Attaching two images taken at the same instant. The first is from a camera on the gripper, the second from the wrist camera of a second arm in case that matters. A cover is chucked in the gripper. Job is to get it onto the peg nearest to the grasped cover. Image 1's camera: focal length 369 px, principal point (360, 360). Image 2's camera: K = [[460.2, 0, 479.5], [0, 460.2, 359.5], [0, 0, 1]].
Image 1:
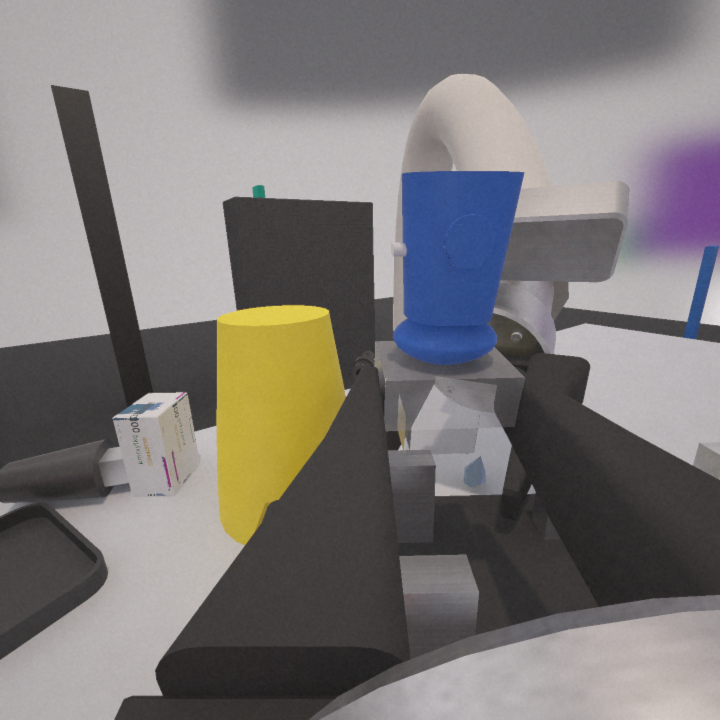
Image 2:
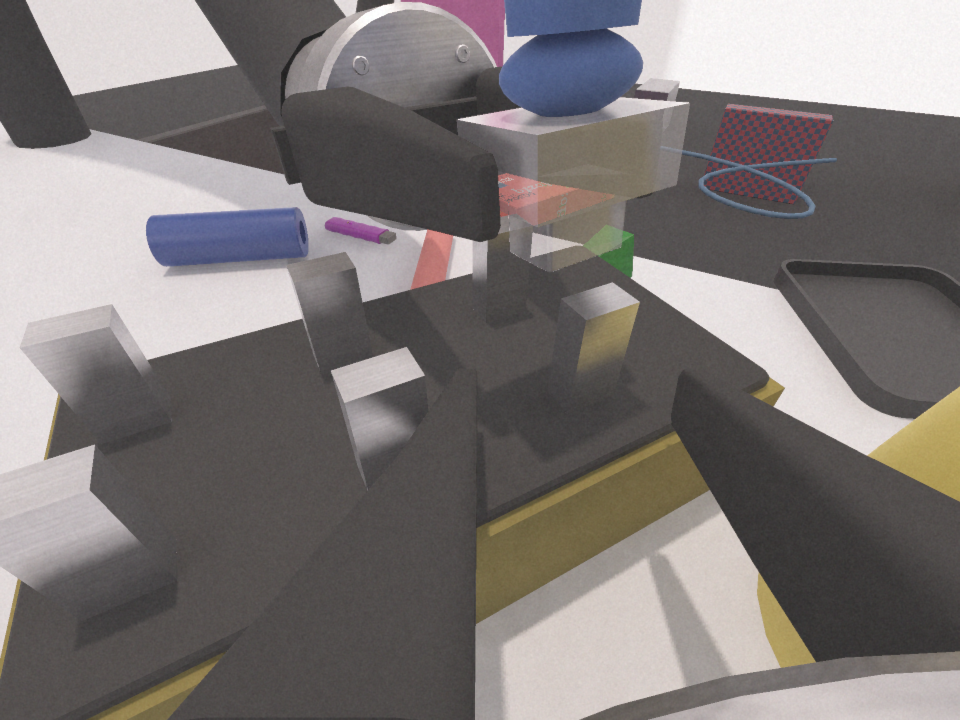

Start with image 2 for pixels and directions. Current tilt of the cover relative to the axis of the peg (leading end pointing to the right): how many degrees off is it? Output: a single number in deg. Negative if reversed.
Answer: +6

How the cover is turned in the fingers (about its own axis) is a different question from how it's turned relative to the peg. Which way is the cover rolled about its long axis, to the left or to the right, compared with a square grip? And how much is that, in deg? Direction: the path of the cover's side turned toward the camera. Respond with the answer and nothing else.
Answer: right, 3 degrees

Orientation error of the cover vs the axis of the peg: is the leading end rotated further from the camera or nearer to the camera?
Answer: nearer

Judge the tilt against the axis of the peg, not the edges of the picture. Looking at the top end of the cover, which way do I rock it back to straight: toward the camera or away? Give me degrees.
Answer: Toward the camera, 4°

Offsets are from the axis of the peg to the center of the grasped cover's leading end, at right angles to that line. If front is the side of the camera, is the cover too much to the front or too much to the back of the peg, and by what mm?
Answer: Too much to the back, 1 mm.

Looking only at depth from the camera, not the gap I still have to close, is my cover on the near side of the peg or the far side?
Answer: It's on the far side.
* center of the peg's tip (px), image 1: (409, 457)
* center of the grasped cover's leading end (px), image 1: (433, 439)
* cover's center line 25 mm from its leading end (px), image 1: (441, 367)
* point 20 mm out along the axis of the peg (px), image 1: (410, 404)
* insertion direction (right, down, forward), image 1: [0.03, 0.95, 0.30]
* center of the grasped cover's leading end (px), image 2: (565, 249)
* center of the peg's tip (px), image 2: (600, 300)
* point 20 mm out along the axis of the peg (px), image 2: (617, 220)
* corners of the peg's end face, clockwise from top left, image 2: (560, 298), (612, 282), (639, 301), (586, 320)
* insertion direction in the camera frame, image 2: [-0.01, 0.75, 0.66]
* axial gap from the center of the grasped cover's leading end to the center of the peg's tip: 11 mm
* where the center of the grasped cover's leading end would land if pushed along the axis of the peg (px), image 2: (559, 291)
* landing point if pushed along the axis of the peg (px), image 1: (432, 470)
